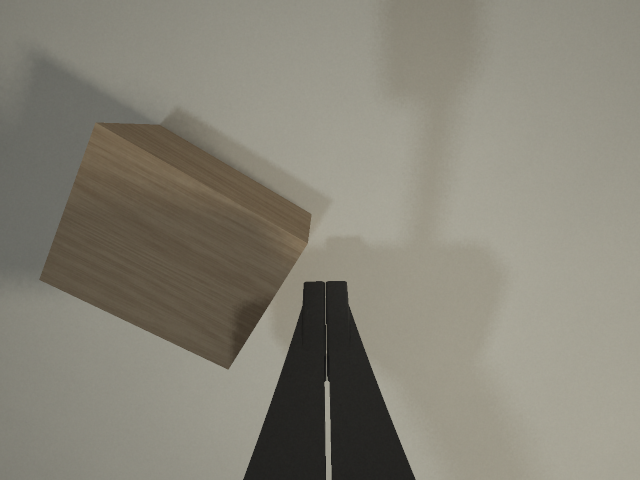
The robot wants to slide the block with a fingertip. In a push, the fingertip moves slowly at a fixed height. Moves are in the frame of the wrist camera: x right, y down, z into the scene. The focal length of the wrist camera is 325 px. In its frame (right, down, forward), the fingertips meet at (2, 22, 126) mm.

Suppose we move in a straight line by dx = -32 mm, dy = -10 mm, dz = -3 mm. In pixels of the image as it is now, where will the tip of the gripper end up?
(240, 271)

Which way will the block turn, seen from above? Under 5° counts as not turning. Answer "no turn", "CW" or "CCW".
no turn

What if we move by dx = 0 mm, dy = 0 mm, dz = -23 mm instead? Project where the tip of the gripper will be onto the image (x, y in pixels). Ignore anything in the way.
(326, 308)

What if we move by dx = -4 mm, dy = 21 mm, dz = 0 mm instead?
(314, 351)
